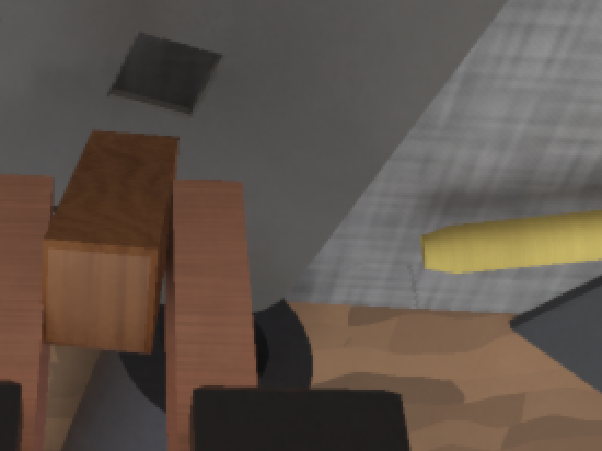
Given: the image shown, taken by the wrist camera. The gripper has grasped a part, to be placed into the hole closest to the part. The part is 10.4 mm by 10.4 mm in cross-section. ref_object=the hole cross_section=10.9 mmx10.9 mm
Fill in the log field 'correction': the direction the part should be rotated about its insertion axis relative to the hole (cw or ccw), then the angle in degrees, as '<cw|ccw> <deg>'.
cw 17.8

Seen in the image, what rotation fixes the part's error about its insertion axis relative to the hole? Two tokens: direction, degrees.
clockwise 17.8

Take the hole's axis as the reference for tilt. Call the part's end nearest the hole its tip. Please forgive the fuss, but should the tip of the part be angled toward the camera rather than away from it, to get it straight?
Yes

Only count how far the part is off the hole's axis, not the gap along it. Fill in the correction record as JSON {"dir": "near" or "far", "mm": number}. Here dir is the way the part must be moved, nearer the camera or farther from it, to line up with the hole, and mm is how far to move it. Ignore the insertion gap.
{"dir": "near", "mm": 5}

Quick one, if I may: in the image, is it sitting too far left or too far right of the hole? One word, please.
left

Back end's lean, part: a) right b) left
b
